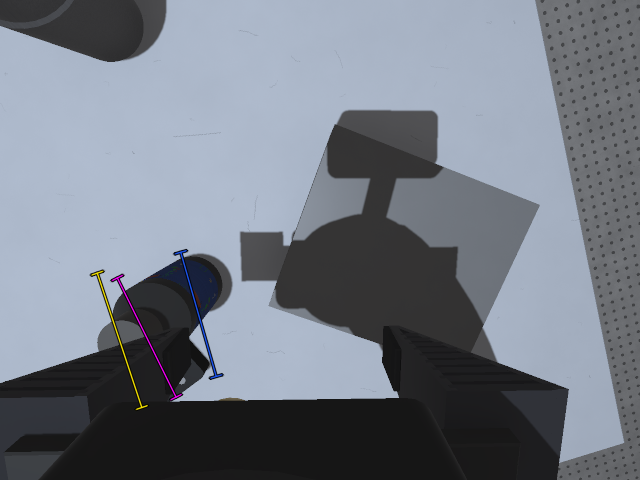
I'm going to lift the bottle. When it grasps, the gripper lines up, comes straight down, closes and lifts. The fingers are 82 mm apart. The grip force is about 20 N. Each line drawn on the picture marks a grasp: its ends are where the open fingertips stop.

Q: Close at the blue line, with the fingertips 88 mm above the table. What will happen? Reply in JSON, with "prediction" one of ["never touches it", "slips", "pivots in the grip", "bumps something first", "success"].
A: {"prediction": "never touches it"}
